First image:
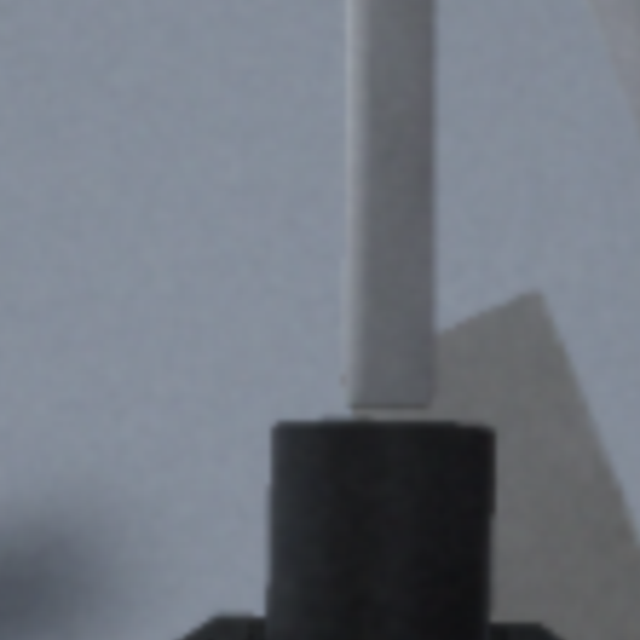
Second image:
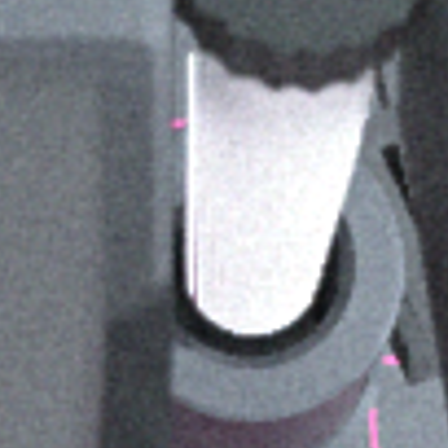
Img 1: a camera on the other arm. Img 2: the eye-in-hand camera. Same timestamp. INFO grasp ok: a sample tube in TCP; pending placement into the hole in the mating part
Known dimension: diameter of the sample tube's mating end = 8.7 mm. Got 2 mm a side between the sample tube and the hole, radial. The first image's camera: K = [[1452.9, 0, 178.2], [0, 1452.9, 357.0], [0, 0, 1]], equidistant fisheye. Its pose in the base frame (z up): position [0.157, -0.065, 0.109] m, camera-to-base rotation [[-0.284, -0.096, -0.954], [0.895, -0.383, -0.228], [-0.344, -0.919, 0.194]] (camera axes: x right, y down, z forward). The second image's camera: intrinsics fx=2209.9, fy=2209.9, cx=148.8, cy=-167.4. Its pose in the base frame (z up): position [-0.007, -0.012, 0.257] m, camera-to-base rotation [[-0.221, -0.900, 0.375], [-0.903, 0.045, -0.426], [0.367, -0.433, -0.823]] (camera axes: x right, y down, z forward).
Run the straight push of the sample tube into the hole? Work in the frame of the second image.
Yes. It's lined up and straight, so push it straight in.
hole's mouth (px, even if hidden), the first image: (383, 425)
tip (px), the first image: (388, 405)
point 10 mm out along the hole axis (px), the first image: (385, 319)
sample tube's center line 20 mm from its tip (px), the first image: (390, 197)
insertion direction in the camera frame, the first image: [-0.03, 1.00, -0.09]
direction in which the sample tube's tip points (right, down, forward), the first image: [-0.03, 1.00, -0.09]
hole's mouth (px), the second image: (249, 260)
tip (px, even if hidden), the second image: (250, 270)
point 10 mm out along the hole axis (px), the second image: (253, 229)
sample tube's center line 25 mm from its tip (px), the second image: (264, 182)
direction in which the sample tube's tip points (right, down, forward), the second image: [0.01, 0.38, 0.92]
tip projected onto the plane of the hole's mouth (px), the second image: (249, 276)
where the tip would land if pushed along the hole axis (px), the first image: (387, 425)
